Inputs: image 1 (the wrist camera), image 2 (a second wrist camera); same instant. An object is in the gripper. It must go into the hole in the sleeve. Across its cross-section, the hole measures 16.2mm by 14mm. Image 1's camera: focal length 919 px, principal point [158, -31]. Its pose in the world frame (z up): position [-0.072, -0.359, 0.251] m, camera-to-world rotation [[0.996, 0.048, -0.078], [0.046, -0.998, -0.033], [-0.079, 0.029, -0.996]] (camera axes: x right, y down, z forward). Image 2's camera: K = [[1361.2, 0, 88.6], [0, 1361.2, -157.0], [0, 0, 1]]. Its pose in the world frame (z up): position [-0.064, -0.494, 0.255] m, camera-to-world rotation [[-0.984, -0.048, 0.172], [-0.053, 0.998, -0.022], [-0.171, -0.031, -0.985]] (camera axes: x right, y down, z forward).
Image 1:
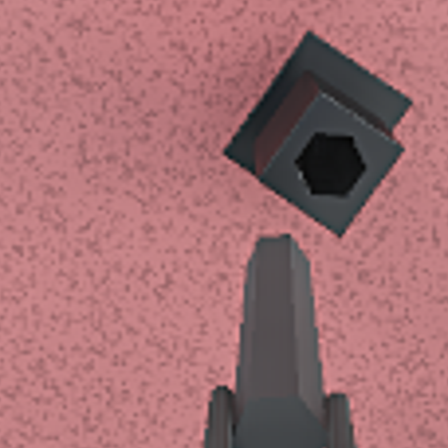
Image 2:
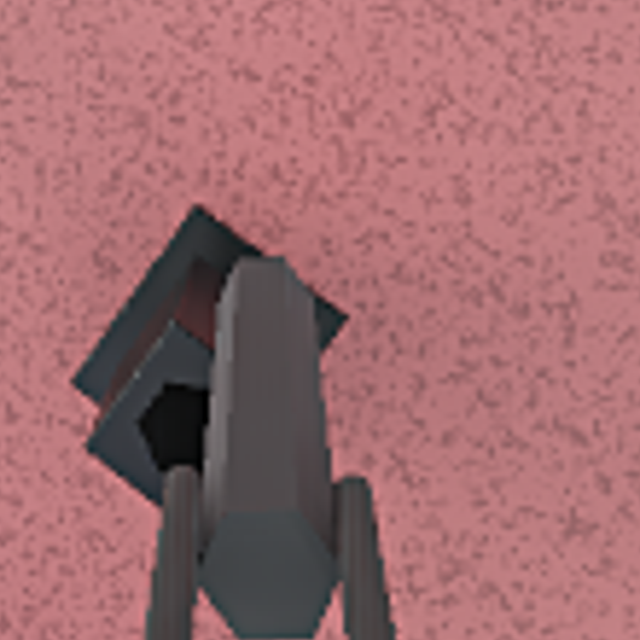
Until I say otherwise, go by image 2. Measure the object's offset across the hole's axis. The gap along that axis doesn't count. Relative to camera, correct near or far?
Far

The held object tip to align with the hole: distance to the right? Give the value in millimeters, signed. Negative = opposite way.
-7

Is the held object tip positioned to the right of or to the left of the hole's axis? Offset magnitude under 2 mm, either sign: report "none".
Right

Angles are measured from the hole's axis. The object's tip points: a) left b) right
a

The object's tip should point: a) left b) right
b

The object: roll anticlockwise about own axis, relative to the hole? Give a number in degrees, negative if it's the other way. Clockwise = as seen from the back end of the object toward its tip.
12

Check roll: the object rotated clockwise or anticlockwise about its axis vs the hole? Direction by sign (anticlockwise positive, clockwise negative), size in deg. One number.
12
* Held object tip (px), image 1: [277, 262]
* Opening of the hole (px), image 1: [330, 165]
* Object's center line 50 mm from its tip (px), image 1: [278, 354]
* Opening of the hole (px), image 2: [188, 431]
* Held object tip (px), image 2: [265, 298]
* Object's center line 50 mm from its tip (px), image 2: [267, 441]
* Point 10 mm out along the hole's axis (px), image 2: [181, 458]
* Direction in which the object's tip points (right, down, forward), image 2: [0.13, 0.00, 0.99]
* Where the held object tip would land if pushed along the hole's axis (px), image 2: [266, 294]
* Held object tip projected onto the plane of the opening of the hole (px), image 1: [277, 258]
